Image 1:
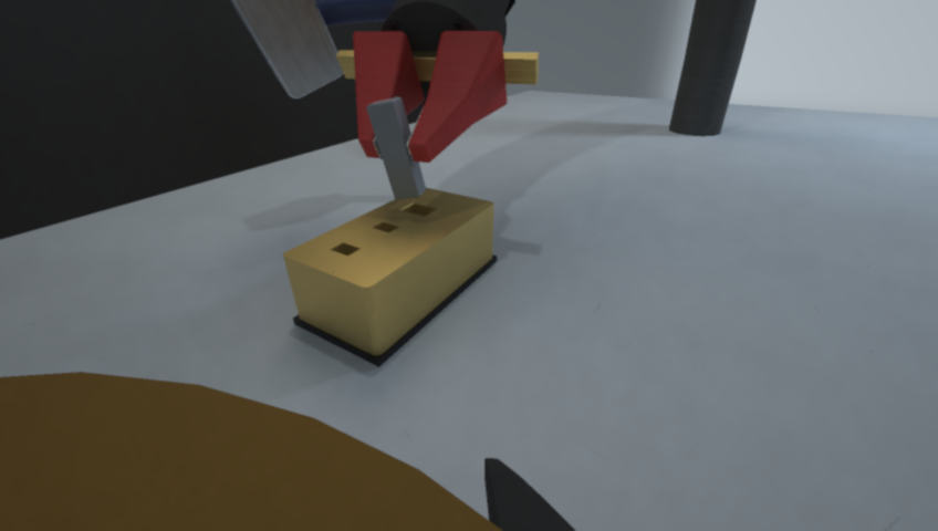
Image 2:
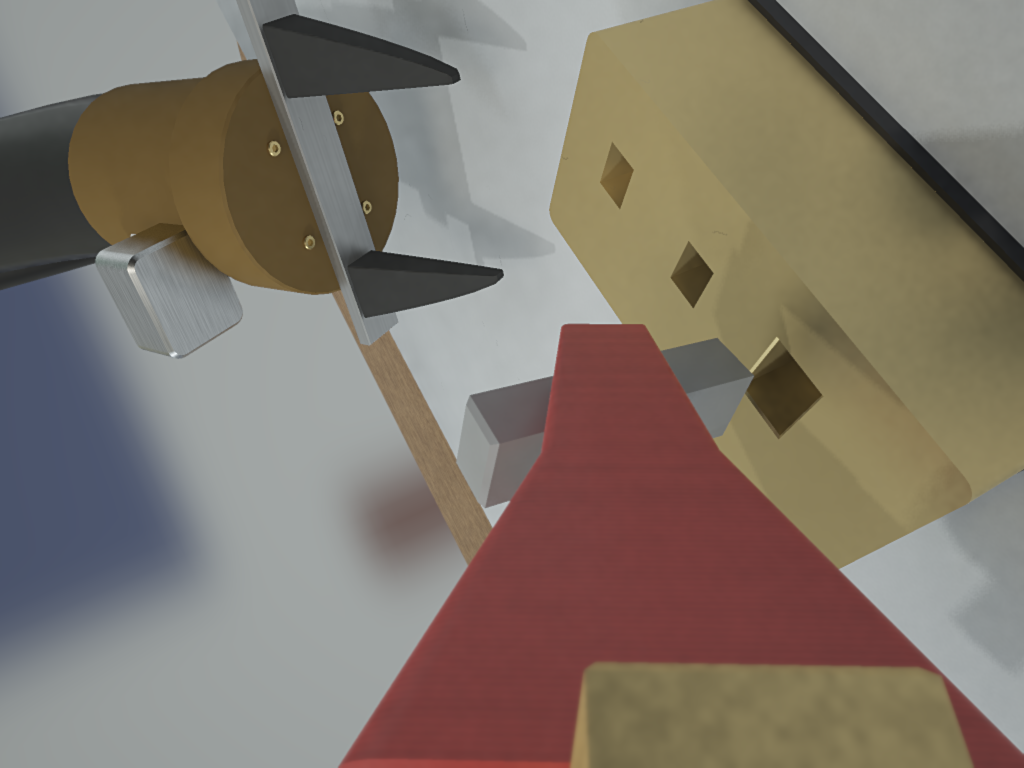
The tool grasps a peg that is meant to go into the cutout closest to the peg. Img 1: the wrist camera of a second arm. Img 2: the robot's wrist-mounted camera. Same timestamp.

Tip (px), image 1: (411, 195)
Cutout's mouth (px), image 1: (418, 209)
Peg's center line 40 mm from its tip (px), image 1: (386, 111)
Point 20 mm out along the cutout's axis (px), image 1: (416, 170)
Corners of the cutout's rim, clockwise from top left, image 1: (400, 209), (413, 203), (437, 208), (424, 215)
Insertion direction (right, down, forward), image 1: [0.01, 0.87, 0.50]
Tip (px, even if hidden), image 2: (723, 386)
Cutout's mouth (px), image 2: (777, 390)
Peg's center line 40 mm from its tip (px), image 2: (502, 445)
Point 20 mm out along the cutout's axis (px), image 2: (679, 438)
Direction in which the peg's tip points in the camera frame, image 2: [0.88, -0.20, 0.43]
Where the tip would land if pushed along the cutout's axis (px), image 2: (764, 367)
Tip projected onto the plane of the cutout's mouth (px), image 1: (412, 211)
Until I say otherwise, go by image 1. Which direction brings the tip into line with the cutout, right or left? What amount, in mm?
Right, 3.4 mm
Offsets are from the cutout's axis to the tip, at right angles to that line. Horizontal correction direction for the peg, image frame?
right
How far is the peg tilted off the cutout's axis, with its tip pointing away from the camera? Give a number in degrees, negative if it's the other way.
-3
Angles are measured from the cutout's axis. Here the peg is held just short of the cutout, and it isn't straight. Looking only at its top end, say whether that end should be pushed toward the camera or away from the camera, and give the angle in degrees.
Toward the camera, 3°
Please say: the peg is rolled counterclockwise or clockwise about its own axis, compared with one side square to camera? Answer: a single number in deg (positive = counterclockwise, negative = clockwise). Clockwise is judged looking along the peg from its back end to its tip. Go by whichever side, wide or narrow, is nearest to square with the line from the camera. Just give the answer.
-29
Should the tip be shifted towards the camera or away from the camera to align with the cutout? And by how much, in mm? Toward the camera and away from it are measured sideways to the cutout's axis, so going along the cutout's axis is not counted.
Away, 2.7 mm
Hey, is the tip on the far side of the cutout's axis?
No
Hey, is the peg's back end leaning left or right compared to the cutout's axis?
Left
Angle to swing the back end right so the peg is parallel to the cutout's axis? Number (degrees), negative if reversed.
11
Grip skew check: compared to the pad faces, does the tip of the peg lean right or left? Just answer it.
Right
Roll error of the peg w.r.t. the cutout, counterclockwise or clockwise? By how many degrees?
Counterclockwise, 15 degrees
